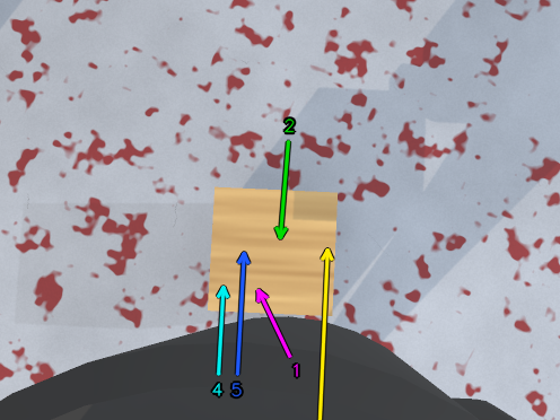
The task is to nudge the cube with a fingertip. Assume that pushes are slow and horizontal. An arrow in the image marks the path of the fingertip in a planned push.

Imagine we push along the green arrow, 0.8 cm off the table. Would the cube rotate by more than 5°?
No
